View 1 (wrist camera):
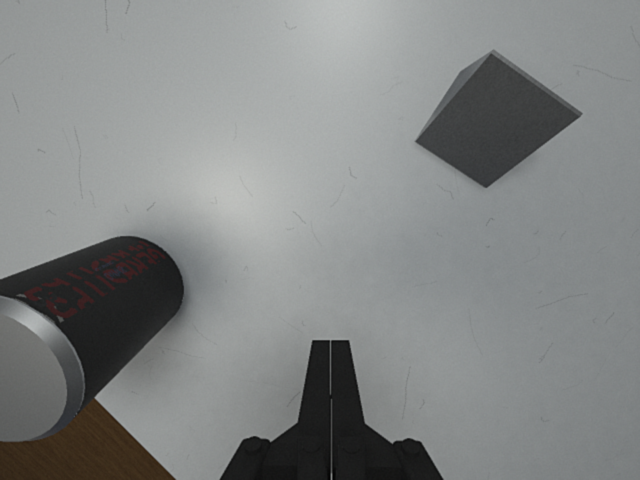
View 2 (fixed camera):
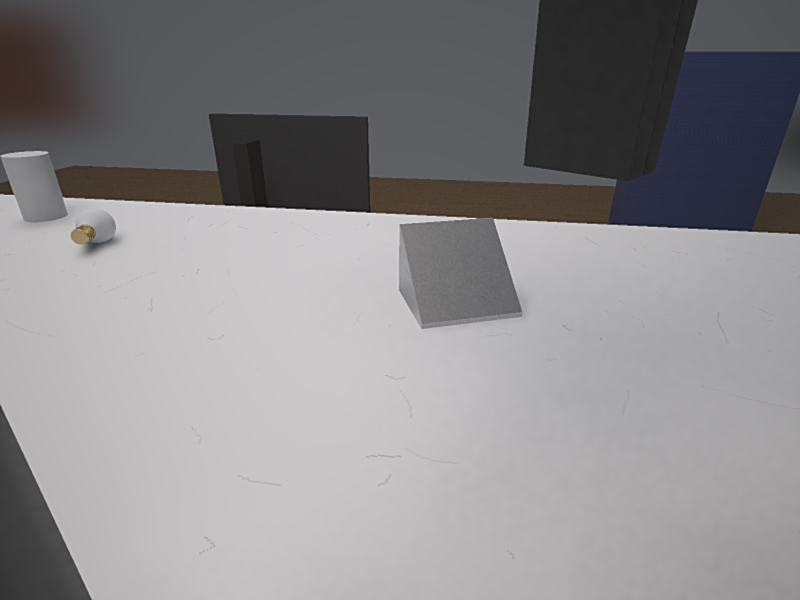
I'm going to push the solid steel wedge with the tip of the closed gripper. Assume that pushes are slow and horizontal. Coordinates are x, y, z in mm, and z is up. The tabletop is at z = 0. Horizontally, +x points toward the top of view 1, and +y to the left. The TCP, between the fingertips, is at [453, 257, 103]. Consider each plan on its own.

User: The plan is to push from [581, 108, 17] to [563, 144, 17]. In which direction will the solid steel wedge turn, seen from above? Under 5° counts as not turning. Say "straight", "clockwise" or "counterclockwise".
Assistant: clockwise

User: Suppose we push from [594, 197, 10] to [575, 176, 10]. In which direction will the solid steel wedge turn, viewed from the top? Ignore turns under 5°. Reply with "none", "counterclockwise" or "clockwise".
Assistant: none

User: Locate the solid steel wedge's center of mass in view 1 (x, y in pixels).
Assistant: [490, 119]
